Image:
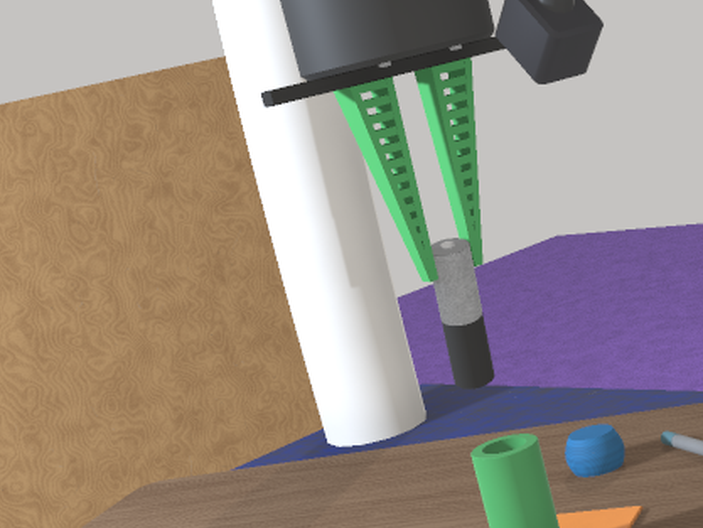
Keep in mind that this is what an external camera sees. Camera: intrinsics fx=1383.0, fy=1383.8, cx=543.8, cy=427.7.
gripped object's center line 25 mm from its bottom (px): (464,329)
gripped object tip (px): (474,379)
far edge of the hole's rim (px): (502,439)
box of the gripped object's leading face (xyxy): [454, 368, 494, 389]
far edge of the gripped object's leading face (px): (472,369)
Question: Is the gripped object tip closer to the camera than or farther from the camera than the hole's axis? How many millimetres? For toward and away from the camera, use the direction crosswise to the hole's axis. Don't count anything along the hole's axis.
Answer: Hard to tell from this view: somewhere between 5 mm closer and 7 mm farther. A closer look or another angle would help.
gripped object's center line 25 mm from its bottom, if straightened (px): (461,325)
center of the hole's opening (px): (504,445)
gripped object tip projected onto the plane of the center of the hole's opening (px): (491,447)
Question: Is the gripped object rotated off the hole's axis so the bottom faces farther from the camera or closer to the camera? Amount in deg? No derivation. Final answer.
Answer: 15.5 degrees farther
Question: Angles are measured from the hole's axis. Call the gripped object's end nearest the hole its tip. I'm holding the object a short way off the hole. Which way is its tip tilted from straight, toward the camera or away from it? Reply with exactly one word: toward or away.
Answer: away
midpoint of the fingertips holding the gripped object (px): (453,272)
